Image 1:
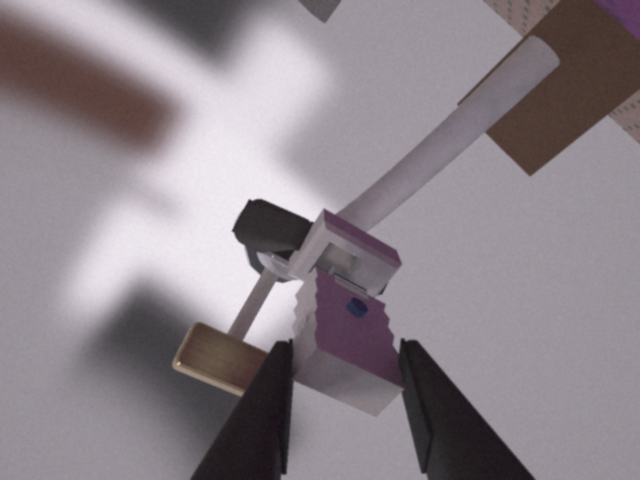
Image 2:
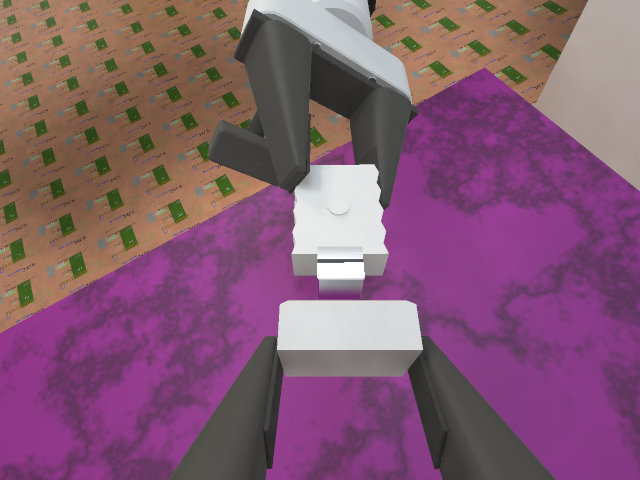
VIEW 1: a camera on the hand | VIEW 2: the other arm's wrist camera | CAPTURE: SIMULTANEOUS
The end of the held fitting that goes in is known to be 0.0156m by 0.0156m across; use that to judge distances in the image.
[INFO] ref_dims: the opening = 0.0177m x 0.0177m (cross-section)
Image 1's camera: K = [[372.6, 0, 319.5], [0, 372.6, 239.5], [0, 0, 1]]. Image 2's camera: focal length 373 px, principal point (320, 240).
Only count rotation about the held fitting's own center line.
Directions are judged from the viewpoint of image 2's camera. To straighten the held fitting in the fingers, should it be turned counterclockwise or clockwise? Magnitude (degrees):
clockwise, 32°

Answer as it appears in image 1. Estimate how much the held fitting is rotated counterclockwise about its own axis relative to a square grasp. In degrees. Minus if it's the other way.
-32
